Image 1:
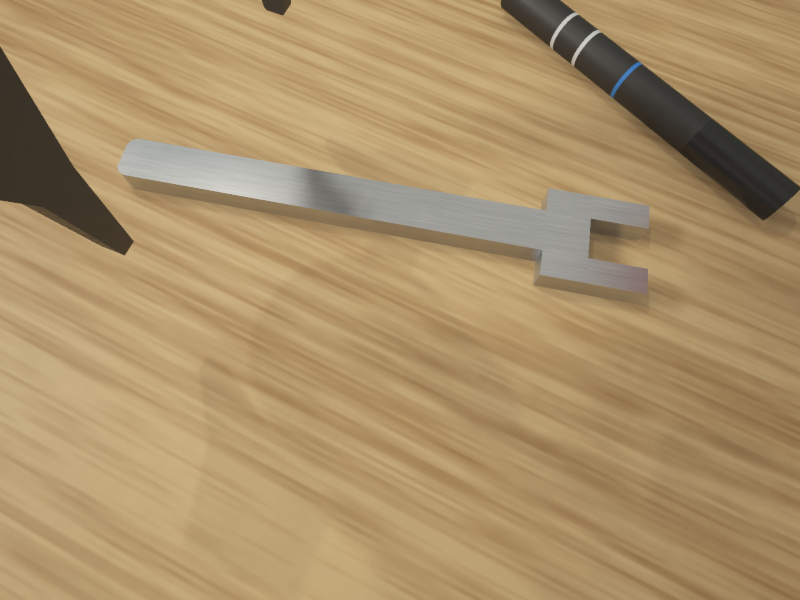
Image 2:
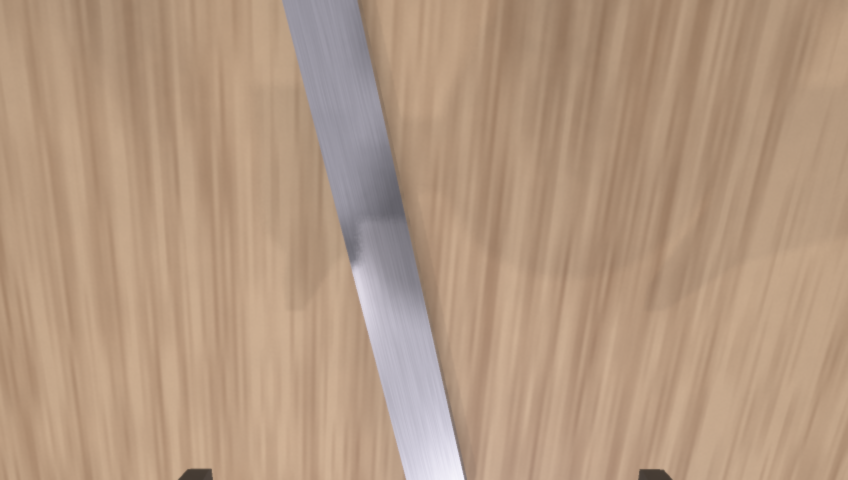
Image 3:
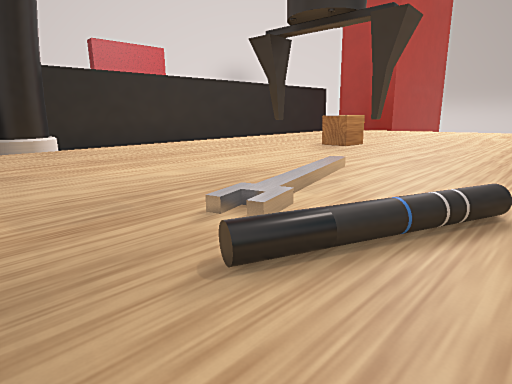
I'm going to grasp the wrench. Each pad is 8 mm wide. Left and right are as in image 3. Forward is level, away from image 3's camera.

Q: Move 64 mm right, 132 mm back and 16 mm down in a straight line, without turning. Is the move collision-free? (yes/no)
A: yes
